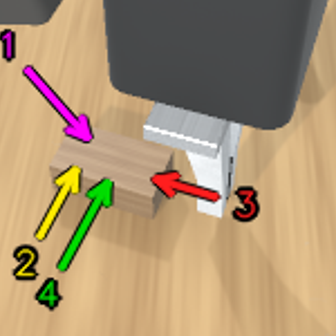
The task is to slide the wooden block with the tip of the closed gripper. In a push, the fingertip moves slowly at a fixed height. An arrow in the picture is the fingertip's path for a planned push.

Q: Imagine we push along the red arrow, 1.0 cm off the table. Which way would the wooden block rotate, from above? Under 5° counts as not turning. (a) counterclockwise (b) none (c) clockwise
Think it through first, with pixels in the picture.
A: The push goes from [215, 196] to [156, 179].
In the picture, it goes mostly left.
The center of mass is at [112, 169].
The push's line passes through the center of mass.
Pushing left, through the center of mass, slides it with almost no turn.
Answer: b
